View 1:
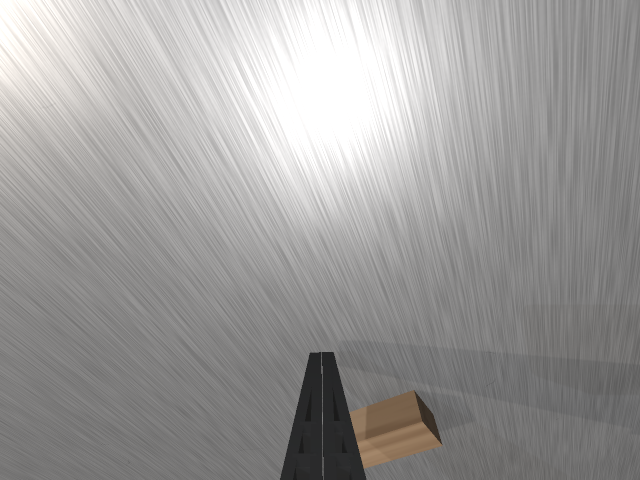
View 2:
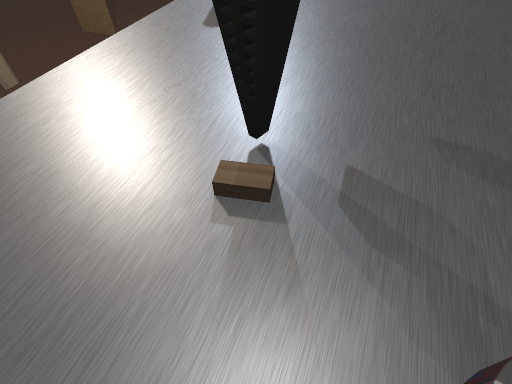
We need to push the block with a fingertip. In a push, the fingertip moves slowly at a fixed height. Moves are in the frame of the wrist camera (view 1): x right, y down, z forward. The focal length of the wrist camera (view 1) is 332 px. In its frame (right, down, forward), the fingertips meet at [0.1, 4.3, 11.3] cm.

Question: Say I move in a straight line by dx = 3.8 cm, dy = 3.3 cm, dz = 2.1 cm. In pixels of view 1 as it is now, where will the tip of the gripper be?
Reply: [414, 427]

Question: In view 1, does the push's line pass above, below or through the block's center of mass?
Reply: Above it

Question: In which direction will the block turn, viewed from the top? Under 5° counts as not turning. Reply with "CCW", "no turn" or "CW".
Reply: CW
